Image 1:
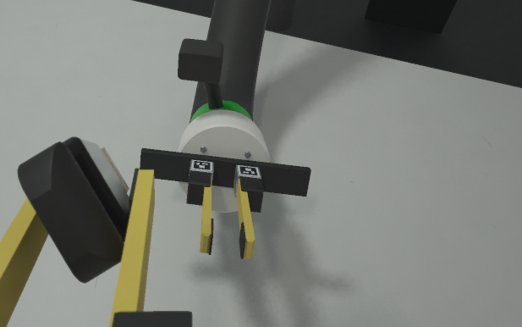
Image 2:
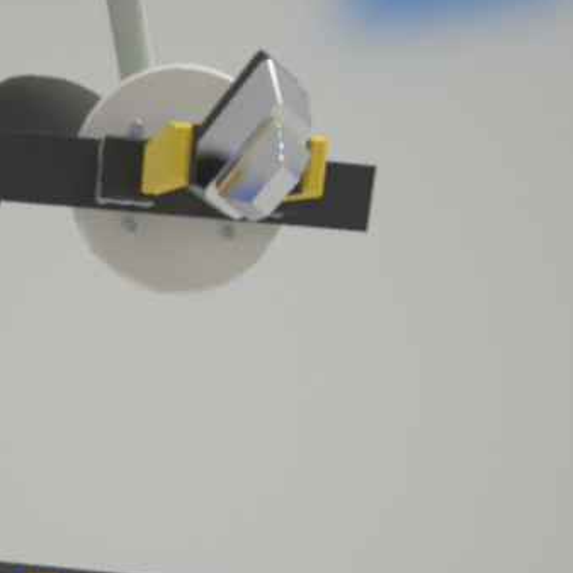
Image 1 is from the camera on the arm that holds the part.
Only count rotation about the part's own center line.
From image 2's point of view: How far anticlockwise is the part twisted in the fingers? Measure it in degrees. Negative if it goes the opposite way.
-31
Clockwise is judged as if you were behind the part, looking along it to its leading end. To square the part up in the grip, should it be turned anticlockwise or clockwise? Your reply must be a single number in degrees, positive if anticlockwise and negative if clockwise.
-31
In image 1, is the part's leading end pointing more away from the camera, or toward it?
away
